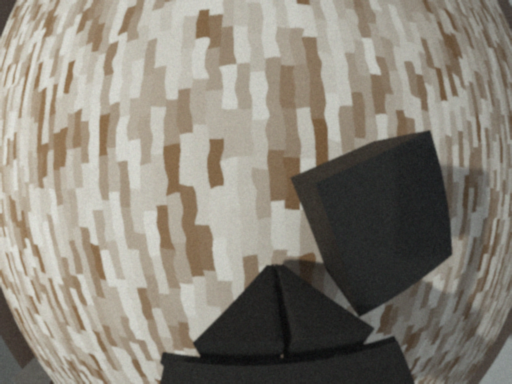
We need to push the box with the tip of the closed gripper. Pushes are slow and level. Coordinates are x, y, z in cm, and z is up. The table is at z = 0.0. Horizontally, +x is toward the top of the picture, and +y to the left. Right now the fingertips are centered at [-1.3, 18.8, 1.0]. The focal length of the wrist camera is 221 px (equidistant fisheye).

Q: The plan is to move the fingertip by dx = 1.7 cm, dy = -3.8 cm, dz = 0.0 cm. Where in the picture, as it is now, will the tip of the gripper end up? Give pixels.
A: [342, 240]

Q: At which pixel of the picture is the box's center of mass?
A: [373, 215]

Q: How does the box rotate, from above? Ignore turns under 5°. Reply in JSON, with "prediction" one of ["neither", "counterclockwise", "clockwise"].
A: {"prediction": "counterclockwise"}

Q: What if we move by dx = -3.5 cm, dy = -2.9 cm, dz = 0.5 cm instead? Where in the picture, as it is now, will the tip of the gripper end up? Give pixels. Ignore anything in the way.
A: [320, 323]

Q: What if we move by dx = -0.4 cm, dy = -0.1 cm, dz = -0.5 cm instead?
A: [274, 274]
